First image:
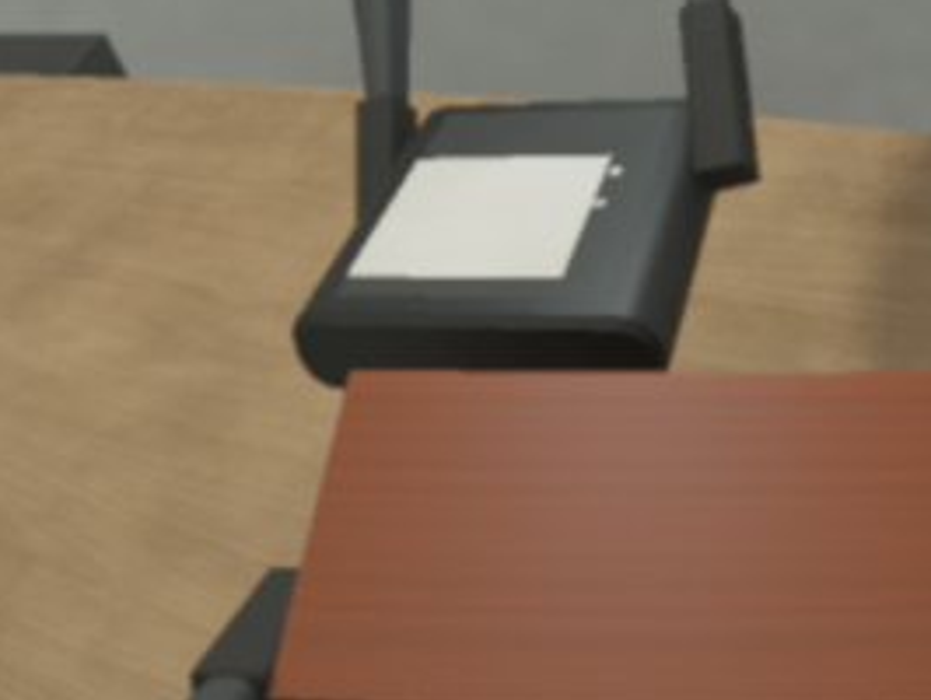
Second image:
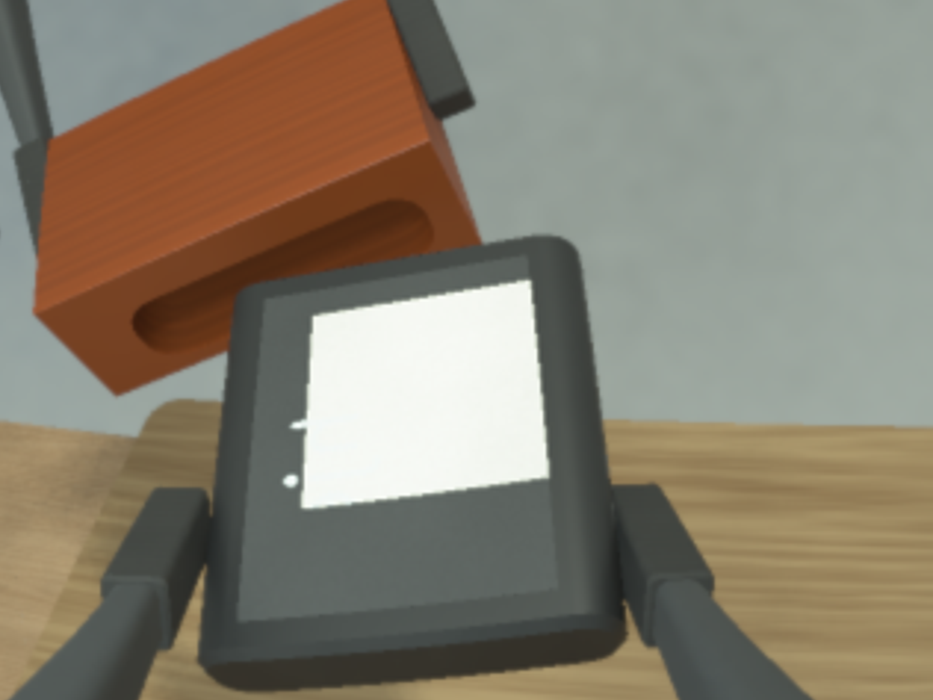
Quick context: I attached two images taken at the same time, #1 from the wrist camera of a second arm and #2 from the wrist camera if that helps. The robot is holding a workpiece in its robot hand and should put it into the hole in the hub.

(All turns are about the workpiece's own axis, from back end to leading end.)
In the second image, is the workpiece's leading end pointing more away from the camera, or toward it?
Away

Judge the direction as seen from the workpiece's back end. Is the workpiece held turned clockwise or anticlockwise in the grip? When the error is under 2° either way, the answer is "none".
Anticlockwise

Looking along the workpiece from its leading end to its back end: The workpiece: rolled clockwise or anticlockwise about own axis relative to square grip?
Clockwise
